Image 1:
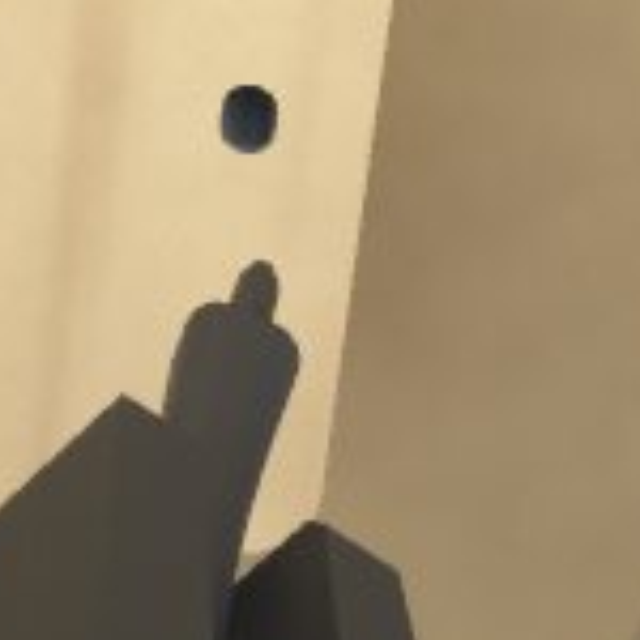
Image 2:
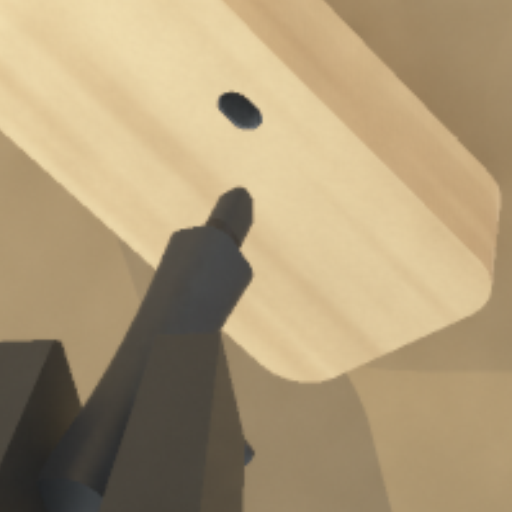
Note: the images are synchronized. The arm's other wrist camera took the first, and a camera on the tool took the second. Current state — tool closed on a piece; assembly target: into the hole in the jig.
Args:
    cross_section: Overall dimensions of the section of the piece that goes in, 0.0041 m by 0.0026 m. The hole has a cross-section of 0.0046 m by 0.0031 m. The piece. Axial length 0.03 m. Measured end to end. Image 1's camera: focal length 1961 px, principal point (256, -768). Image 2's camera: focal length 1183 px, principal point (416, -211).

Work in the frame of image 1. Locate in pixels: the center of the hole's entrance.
(248, 119)
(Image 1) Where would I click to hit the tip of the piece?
(260, 277)
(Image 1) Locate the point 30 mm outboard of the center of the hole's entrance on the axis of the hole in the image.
(188, 537)
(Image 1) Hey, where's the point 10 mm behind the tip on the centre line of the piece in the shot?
(224, 403)
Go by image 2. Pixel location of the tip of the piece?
(243, 195)
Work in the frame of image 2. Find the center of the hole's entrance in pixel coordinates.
(239, 111)
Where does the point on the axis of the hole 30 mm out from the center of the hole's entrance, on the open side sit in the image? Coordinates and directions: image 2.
(132, 380)
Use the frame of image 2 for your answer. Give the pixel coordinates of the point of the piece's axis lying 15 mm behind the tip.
(171, 334)
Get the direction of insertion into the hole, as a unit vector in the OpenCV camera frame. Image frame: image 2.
[0.14, -0.44, 0.89]
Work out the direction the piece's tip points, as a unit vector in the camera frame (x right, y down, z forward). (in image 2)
[0.26, -0.45, 0.85]
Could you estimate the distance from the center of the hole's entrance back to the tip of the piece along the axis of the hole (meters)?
0.0100
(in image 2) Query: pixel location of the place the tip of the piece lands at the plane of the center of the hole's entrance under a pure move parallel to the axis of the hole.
(271, 119)
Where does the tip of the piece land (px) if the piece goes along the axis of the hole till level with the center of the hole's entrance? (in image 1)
(274, 158)
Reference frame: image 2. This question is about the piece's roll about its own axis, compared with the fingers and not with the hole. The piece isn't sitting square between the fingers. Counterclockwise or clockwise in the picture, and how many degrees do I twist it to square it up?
Clockwise, 23°
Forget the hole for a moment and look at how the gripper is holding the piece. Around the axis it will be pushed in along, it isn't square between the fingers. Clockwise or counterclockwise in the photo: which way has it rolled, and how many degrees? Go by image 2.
counterclockwise, 23 degrees
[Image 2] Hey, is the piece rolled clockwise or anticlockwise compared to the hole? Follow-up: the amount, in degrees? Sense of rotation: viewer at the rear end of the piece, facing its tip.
12° clockwise
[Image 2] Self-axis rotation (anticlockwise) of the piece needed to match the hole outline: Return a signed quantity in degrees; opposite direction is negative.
12
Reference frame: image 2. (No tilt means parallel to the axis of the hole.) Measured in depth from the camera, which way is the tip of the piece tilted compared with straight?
Toward the camera
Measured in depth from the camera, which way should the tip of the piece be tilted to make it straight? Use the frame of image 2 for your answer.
Away from the camera
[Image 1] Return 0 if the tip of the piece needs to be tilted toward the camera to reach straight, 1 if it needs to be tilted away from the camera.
0
